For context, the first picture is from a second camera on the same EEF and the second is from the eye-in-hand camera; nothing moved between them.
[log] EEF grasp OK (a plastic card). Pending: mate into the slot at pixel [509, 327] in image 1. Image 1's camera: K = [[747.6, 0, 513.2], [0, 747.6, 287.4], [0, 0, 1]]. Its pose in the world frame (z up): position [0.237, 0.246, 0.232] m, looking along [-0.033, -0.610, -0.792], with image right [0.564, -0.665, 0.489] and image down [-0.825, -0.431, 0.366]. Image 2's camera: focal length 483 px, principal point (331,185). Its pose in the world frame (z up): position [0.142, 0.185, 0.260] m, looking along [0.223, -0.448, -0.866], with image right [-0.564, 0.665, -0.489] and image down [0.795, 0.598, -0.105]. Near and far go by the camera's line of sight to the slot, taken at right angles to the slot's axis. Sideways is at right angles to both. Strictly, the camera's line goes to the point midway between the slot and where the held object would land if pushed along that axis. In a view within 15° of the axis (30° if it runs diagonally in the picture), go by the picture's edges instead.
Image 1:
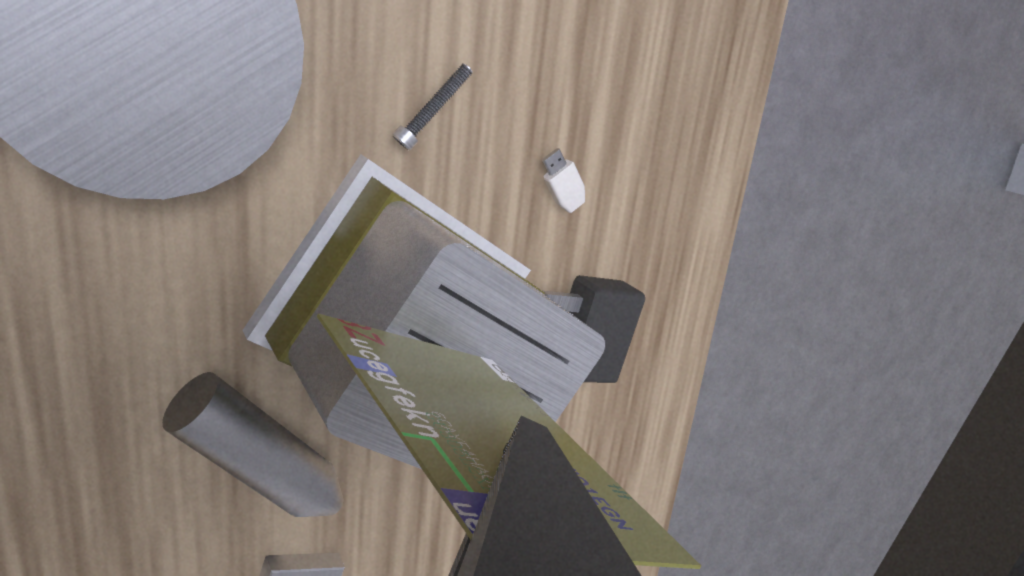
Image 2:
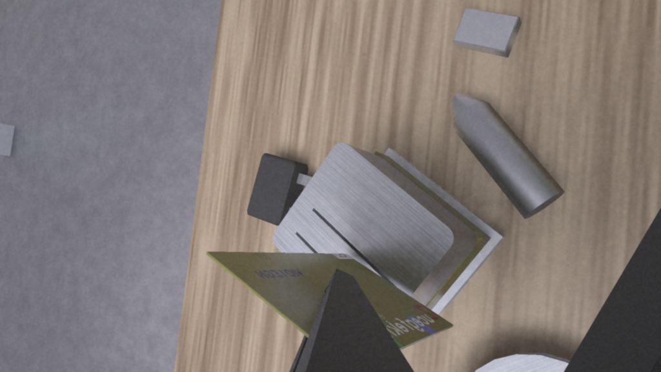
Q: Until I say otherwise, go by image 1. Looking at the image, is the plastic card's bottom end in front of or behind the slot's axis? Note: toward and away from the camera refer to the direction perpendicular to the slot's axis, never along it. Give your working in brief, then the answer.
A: Image 1: leading end at (411,339), slot at (509,327)
Image 2: leading end at (396,287), slot at (334,271)
Let g be the gap along the axis, d the offset away from image 1's camera, and s the offset downward in image 1
s ≈ 20.7 mm
In image 1 it looks -17.4 mm out along the axis: 0.63 g + 0.77 d - 0.06 s = -17.4
In image 2 it looks 9.1 mm across the axis (down is positive): -0.85 d - 0.52 s = 9.1
Solving: g = 2.9 mm, d = -23.4 mm
Answer: in front

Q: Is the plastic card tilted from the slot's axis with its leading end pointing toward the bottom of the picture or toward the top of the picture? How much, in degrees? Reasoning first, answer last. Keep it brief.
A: Leading end at (411,339)
50 mm back along its center line: (504,445)
If it were straight, that would be at (503,441)
The difference has a component of 2.7 px toward the bottom of the picture
At about 4.86 px/mm, that's 2.7 / 4.86 = 0.6 mm
Its rear end leans asin(0.6 / 50) = 1° that way, so its leading end points toward the top of the picture
Answer: up, 1 degree

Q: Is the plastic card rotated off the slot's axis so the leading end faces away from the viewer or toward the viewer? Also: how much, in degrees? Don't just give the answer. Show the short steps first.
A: If it were straight, the plastic card would be seen about 35° from end-on
It's seen about 36° from end-on
Its rear end leans 36 - 35 = 1° away from the viewer, so its leading end points toward the viewer
Answer: toward, 1 degree

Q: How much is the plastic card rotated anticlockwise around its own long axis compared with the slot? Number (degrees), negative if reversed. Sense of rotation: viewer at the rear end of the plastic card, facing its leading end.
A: 11

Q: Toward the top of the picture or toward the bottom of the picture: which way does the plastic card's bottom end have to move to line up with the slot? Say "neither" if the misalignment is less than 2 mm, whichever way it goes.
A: up

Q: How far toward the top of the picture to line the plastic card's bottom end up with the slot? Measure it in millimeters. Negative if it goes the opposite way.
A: 20.7

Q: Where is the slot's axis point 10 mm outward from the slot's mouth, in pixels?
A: (526,342)

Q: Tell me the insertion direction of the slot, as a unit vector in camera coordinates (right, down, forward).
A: [-0.49, -0.37, 0.79]

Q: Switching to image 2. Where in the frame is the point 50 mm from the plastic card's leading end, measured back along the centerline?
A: (337,296)

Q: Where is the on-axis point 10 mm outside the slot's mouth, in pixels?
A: (323,272)

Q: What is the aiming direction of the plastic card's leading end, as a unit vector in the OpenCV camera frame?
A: [0.49, 0.13, 0.86]

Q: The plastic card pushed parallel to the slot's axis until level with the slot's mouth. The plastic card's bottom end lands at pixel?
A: (398,287)

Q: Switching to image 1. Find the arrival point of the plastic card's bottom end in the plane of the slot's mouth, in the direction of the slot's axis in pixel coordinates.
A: (407,335)

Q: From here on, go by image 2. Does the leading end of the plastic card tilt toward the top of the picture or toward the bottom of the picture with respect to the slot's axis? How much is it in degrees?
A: down, 1 degree

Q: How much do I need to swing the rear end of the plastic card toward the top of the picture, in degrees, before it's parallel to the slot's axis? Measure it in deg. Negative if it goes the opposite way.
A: -1
